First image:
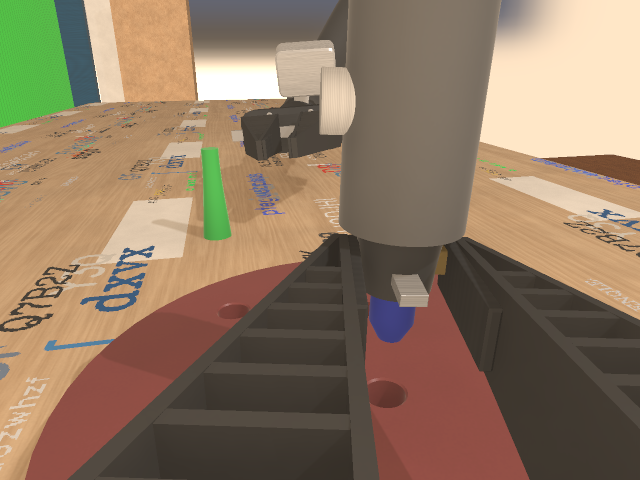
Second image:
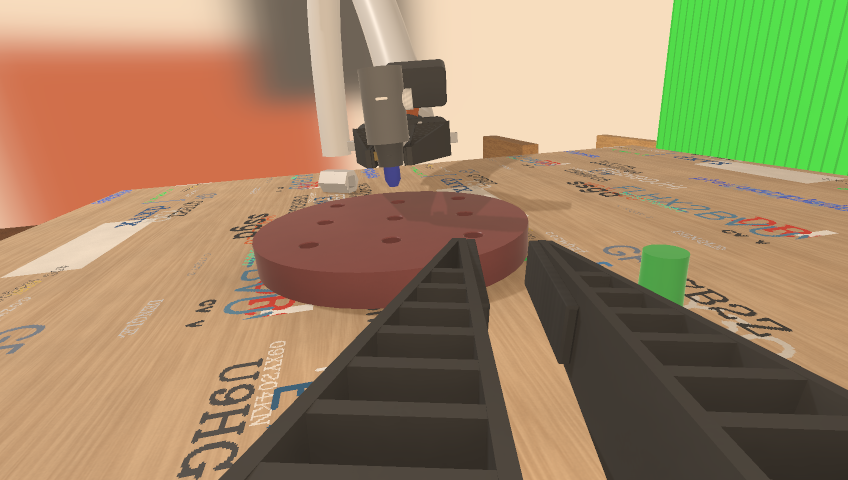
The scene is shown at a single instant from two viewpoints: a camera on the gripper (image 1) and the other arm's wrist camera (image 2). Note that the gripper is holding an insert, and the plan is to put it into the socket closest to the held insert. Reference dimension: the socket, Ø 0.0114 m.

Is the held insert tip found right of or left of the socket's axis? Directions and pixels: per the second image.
right

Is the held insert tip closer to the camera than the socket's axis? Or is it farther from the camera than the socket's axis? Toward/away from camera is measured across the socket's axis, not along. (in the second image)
farther

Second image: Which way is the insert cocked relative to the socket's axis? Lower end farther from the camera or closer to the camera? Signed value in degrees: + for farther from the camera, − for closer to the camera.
-1

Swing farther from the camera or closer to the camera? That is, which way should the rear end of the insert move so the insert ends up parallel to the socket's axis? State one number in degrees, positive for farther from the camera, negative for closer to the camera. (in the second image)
-1
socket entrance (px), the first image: [384, 392]
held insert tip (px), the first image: [389, 335]
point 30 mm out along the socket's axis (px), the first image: [389, 293]
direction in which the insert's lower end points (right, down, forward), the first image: [-0.03, 0.93, 0.37]
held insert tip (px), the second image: [393, 186]
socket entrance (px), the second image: [395, 217]
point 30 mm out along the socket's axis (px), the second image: [391, 174]
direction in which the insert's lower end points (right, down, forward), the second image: [0.09, 0.94, 0.31]
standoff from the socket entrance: 21.1 mm
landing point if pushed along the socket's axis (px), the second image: [396, 215]
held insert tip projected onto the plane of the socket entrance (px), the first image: [386, 404]
